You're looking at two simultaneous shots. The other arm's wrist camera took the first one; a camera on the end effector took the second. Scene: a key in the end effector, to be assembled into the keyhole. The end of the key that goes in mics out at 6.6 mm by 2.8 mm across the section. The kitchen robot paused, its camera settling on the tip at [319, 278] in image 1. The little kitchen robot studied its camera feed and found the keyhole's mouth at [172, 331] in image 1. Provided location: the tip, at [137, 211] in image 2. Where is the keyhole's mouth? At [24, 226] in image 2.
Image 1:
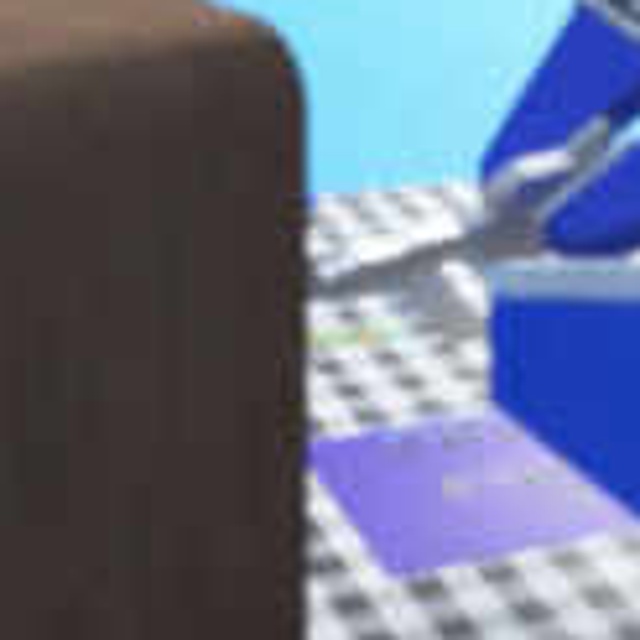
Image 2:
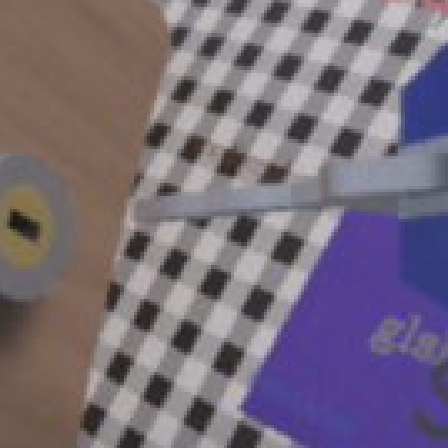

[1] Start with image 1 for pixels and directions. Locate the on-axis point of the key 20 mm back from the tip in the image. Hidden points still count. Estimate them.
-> [428, 244]
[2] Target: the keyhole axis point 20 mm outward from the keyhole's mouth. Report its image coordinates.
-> [301, 292]
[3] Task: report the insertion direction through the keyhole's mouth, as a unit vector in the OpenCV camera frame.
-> [-0.64, 0.21, -0.73]
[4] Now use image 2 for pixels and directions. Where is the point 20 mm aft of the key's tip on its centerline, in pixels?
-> [263, 198]
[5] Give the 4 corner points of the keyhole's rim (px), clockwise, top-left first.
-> [11, 207], [41, 225], [36, 244], [6, 226]
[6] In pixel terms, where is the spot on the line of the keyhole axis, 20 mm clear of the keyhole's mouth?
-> [125, 217]
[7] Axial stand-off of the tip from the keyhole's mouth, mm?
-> 23 mm
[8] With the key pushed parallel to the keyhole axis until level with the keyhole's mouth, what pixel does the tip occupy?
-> [18, 221]
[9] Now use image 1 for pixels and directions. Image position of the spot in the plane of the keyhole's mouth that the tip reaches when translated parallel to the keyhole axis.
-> [171, 321]
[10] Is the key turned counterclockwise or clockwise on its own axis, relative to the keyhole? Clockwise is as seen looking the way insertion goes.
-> counterclockwise
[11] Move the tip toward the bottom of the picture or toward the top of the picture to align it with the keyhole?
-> down
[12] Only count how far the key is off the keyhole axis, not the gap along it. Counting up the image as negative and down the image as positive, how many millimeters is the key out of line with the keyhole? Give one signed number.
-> -1 mm
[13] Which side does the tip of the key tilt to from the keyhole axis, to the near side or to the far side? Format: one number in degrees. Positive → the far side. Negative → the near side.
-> -1
